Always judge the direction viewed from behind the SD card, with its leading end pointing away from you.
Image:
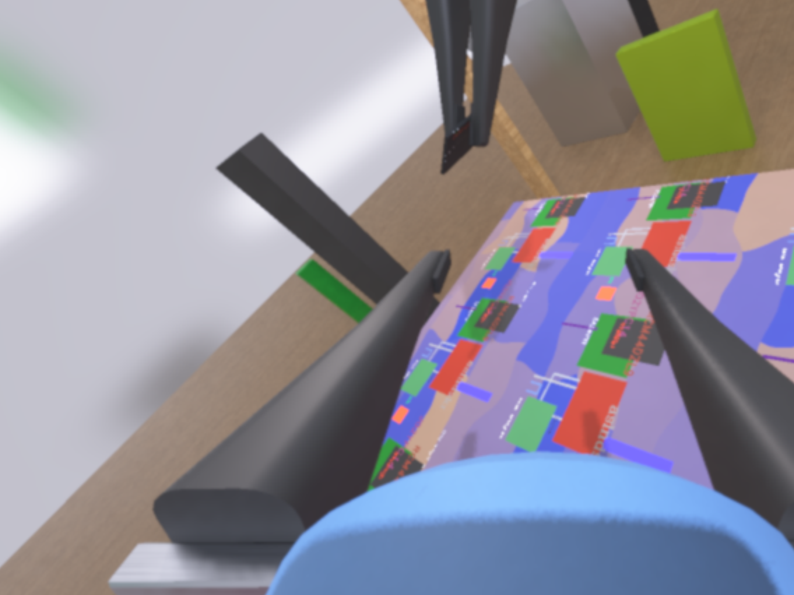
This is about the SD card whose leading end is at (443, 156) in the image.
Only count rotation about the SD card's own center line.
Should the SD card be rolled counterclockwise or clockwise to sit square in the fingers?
Clockwise
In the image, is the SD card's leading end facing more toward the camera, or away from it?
Toward
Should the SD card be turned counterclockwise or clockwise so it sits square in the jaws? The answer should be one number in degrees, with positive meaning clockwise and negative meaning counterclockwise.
32
